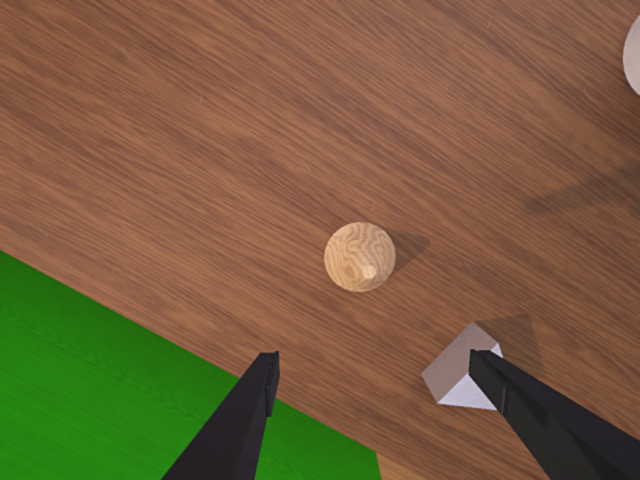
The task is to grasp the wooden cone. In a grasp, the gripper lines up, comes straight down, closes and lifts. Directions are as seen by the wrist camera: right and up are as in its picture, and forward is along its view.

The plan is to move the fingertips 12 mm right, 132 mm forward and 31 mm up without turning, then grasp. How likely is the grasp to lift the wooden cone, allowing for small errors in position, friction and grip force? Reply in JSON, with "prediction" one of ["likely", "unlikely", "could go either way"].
{"prediction": "could go either way"}

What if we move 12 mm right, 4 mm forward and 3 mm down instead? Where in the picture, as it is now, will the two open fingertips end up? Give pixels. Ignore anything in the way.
[310, 366] and [492, 364]

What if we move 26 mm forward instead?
[286, 341] and [442, 340]
